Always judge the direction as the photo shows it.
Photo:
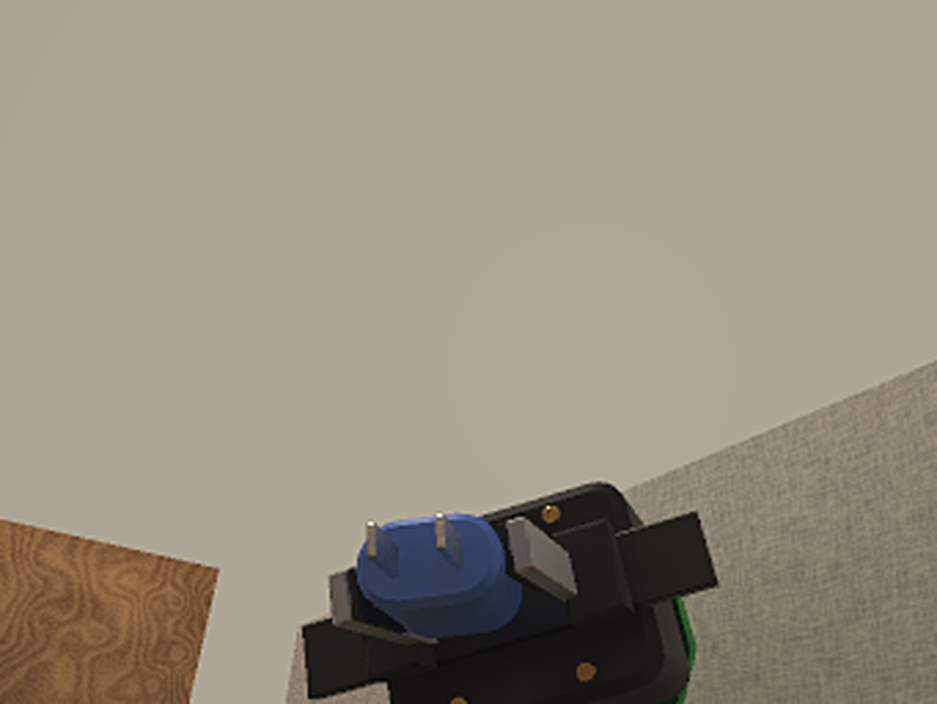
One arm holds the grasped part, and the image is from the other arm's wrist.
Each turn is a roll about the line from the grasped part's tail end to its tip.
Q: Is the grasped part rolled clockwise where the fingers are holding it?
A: Yes
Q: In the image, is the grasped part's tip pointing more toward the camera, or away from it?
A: Toward
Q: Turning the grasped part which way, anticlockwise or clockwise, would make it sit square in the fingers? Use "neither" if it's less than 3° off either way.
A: Anticlockwise
